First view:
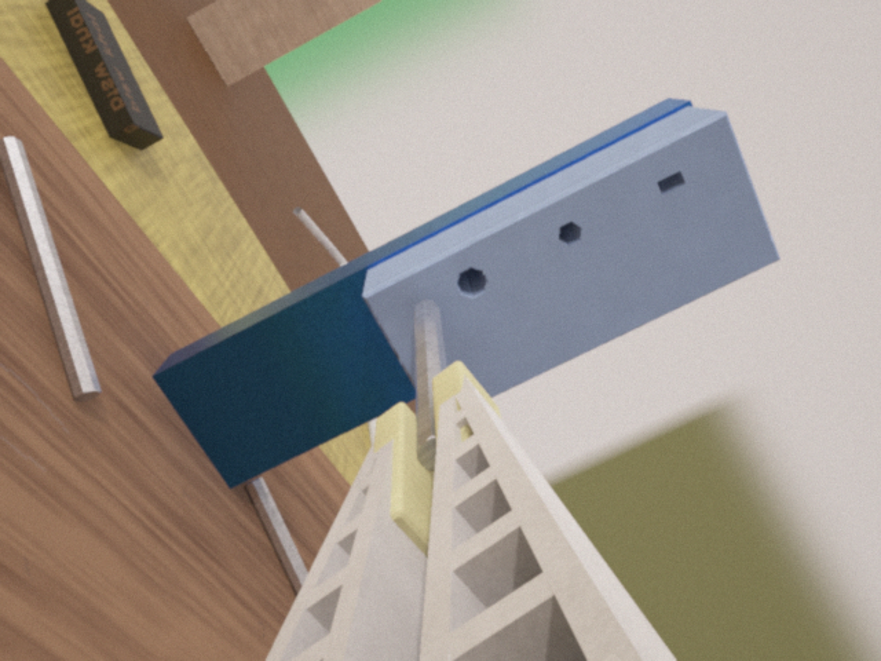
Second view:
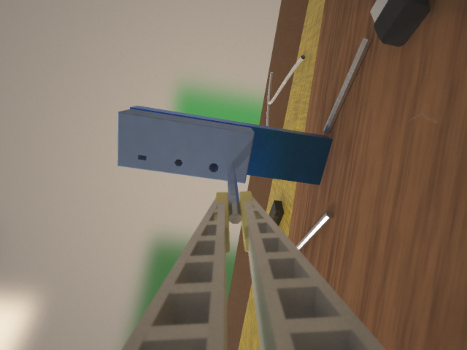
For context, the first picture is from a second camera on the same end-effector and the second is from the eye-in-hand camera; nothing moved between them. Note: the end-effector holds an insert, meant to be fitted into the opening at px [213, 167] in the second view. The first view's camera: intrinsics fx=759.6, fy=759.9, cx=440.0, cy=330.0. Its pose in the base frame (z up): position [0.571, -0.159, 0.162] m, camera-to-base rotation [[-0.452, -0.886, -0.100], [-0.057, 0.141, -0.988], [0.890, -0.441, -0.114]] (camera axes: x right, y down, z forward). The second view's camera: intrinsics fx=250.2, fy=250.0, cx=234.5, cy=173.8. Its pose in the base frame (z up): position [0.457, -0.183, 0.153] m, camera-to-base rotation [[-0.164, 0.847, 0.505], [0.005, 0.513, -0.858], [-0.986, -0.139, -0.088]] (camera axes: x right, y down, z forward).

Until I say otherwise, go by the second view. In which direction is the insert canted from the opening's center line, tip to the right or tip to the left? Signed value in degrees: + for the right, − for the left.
0

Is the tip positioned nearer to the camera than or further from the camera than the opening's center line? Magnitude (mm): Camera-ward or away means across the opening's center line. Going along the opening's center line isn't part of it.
Further, 1 mm

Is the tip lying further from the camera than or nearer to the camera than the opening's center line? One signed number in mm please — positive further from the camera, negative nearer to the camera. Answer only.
+1

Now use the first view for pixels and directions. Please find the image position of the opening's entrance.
(472, 282)

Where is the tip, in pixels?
(426, 311)

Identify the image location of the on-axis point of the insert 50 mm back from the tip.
(431, 384)

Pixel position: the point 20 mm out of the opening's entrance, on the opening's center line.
(478, 304)

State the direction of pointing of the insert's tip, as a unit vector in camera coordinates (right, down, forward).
[-0.04, -0.32, 0.95]

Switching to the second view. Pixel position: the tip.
(231, 170)

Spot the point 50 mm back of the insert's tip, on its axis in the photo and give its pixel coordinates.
(233, 194)

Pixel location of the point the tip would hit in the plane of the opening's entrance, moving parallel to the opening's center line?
(231, 169)

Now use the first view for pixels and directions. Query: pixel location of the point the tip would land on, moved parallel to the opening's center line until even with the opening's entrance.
(426, 308)

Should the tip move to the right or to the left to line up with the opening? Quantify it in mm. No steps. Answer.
Right, 13 mm

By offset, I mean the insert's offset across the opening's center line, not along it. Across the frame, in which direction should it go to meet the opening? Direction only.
right
